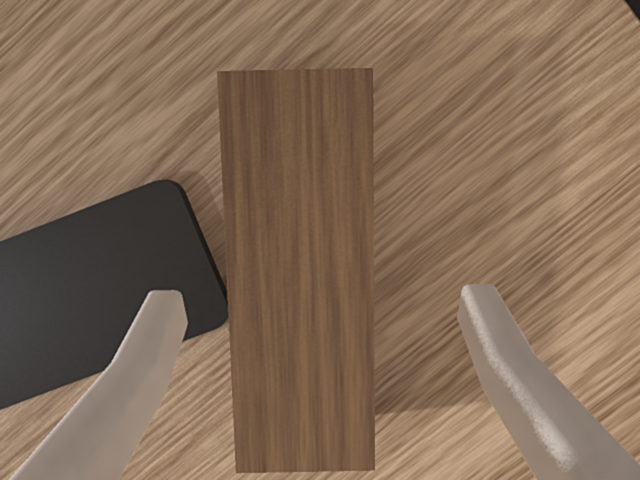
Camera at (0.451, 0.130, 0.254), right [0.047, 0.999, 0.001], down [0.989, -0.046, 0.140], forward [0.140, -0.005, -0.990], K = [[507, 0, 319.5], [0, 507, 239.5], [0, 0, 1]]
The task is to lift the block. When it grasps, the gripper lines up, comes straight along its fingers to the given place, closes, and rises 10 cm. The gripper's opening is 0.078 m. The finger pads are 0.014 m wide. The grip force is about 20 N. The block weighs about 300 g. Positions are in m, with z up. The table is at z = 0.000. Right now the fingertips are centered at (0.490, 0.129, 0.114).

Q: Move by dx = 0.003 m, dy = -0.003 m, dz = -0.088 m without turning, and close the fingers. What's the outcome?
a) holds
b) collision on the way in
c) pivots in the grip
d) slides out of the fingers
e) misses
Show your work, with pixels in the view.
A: Open fingertips: (229, 263) and (399, 260)
Their height above the table: 0.026 m
Way in: clear.
The fingers overlap it by 0.028 m from their tips.
Width at the pads: 0.060 m
Once gripped, the pads press on it head-on.
Weight: about 300 g
Center of mass: (302, 270)
The pads can hold that.
Answer: a

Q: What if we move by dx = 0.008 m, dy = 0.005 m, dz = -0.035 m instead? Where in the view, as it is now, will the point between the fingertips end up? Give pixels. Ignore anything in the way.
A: (337, 302)

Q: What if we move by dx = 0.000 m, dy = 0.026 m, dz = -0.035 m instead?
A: (396, 276)

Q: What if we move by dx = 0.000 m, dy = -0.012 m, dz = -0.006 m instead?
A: (283, 302)

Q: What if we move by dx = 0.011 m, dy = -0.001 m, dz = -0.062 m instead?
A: (320, 291)
